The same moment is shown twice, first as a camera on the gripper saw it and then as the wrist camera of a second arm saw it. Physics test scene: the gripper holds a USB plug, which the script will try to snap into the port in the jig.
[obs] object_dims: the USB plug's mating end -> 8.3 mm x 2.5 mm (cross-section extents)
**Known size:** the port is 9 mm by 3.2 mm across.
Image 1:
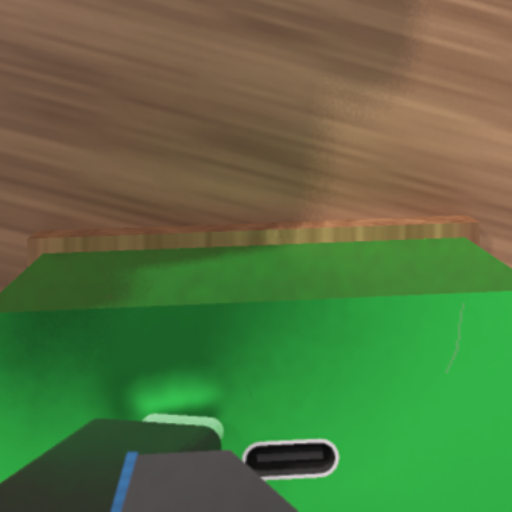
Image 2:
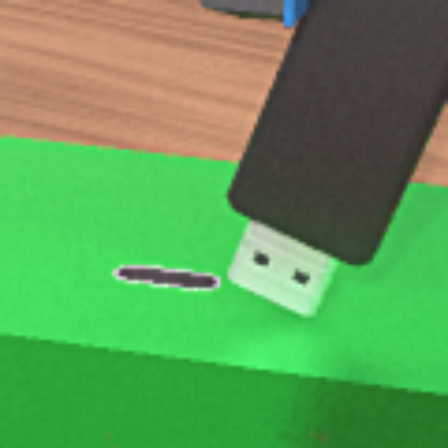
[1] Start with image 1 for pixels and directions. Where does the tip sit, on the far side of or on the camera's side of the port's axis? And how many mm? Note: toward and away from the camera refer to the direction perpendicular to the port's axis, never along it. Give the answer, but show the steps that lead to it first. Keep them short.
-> Image 1: tip at (184, 427), port at (290, 459)
Image 2: tip at (270, 295), port at (167, 277)
Let g be the gap along the axis, d the offset away from image 1's camera, and s the offset to the right in image 1
s ≈ -10.4 mm
In image 1 it looks -4.6 mm out along the axis: 0.36 g + 0.92 d + 0.13 s = -4.6
In image 2 it looks -1.3 mm out along the axis: 0.92 g + 0.37 d + 0.11 s = -1.3
Solving: g = 1.5 mm, d = -4.1 mm
So: 4.1 mm to the camera's side
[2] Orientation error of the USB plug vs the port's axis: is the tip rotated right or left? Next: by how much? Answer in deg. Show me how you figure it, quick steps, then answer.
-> Tip at (184, 427)
10 mm back along its center line: (140, 465)
If it were straight, that would be at (178, 466)
The difference has a component of 38.7 px left
At about 11.51 px/mm, that's 38.7 / 11.51 = 3.4 mm
Its rear end leans asin(3.4 / 10) = 20° that way, so its tip points right
So: 20° right
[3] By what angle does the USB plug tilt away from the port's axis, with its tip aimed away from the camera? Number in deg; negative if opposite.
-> 0
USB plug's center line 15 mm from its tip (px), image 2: (336, 145)
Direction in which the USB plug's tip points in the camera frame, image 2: [-0.32, 0.80, 0.51]
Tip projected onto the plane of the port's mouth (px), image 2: (269, 311)
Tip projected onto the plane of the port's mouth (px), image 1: (184, 422)
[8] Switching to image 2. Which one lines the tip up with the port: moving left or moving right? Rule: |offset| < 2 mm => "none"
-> Left
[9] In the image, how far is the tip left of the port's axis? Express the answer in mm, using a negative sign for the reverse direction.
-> -9.0
